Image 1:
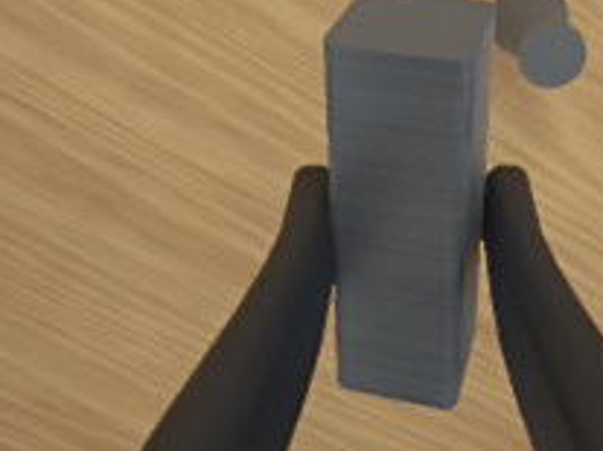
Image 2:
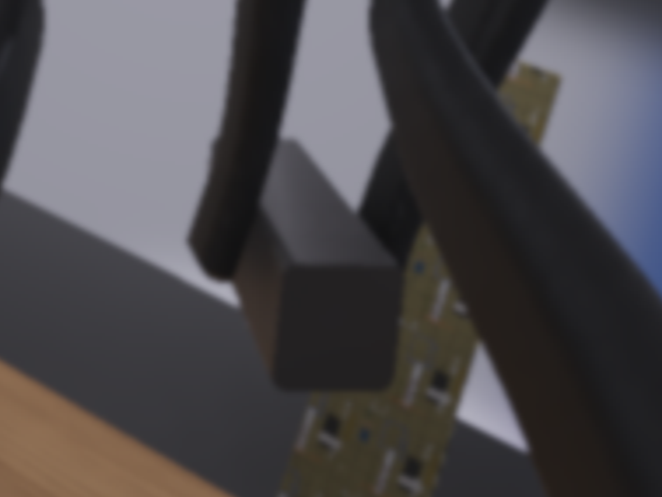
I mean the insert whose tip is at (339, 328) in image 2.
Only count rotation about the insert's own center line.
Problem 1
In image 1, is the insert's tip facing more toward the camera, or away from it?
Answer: Away
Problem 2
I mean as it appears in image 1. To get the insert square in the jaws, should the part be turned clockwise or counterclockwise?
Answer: Counterclockwise
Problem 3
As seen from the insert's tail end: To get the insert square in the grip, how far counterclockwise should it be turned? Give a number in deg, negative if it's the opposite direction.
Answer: 14
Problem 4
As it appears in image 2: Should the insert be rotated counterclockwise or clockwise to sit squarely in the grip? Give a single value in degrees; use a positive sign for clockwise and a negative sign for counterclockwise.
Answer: 14
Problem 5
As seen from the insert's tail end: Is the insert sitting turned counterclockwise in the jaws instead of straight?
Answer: No
